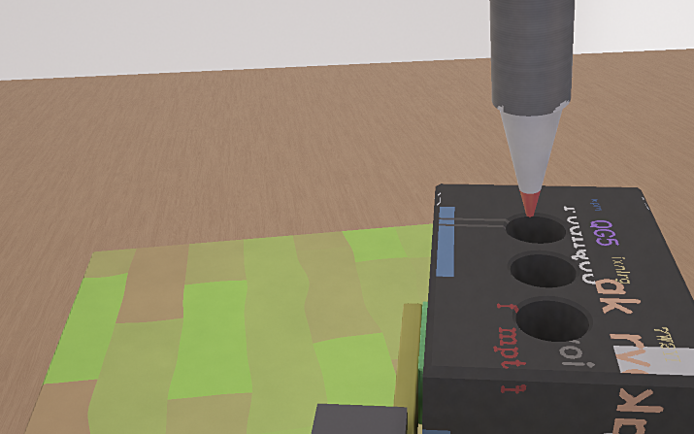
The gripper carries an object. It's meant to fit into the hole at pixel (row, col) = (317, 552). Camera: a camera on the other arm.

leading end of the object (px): [529, 214]
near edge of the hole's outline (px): [550, 339]
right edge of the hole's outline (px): [589, 322]
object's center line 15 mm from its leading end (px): [530, 118]
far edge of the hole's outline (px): [553, 298]
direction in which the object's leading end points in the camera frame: [0.10, 0.80, 0.59]
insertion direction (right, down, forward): [0.02, 0.86, 0.51]
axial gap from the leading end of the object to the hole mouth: 1.9 cm
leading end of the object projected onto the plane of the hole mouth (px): [520, 325]
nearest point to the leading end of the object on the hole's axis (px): [564, 208]
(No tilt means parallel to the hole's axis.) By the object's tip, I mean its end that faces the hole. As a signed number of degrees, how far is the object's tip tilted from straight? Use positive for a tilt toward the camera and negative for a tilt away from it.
-7°
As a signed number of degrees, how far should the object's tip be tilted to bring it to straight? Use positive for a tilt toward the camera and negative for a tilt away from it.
+7°
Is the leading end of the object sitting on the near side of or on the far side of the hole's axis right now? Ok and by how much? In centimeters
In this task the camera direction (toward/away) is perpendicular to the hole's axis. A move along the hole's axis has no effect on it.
0.3 cm to the near side
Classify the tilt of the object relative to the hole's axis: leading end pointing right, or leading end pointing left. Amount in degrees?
3° right
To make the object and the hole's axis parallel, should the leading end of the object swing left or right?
left
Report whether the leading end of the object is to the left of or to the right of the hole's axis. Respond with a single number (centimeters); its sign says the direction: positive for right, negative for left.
-0.5
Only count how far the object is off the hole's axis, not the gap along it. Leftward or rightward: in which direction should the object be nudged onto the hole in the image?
Rightward
